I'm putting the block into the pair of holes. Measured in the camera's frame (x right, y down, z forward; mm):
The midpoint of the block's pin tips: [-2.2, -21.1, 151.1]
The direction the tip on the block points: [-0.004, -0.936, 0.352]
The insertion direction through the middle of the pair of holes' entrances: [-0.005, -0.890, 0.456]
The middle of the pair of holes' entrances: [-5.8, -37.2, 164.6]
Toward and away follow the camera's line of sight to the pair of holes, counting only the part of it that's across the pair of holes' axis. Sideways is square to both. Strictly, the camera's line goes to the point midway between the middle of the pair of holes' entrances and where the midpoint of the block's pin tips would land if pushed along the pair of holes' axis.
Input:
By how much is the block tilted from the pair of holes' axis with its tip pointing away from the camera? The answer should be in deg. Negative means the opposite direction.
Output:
-6
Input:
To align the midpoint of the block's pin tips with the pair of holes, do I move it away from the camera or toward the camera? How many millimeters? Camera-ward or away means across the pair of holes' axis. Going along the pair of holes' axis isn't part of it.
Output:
4.8 mm away
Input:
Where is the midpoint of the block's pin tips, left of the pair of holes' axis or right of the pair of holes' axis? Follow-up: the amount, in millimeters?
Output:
3.3 mm right
